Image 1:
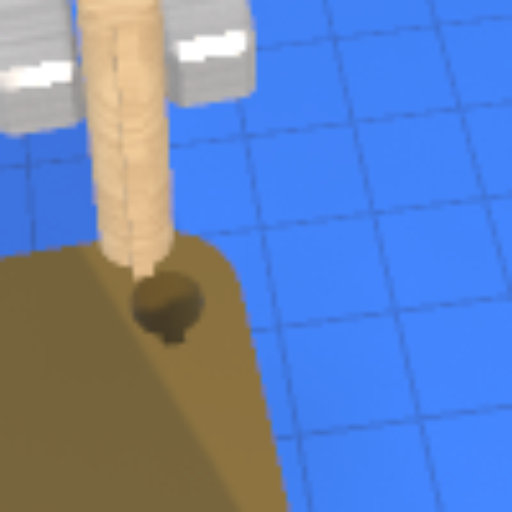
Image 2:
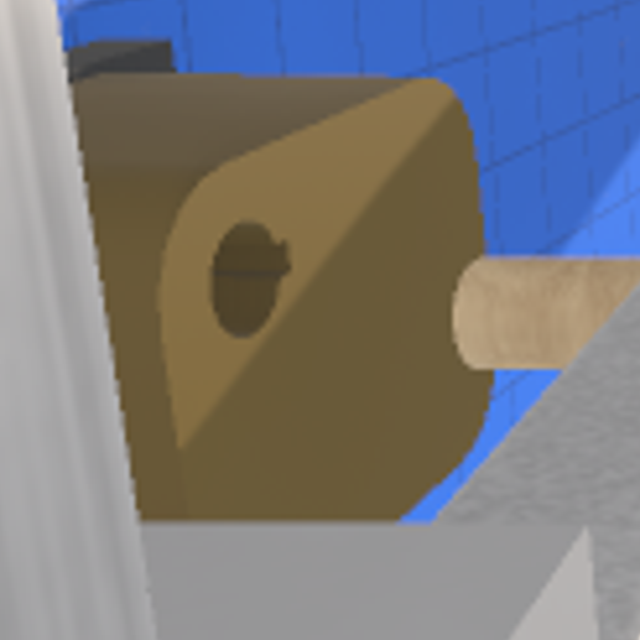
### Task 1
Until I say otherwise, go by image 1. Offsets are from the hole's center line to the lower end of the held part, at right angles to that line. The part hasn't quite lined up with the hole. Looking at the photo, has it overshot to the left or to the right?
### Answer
It has overshot to the left.

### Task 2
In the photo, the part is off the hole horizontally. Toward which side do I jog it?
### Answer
The right side

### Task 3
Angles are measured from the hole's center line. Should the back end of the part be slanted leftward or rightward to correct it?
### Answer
It should be slanted leftward.

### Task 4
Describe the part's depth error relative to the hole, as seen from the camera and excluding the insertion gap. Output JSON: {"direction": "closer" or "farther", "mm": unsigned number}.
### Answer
{"direction": "closer", "mm": 2}

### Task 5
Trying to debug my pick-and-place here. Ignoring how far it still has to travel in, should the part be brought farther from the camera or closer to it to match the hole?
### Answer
Farther

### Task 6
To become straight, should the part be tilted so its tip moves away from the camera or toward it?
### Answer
It should be tilted so its tip moves away from the camera.

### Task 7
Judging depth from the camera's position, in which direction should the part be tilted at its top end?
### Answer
Toward the camera's position

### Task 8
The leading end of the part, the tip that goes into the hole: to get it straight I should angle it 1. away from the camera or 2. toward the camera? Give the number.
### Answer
1
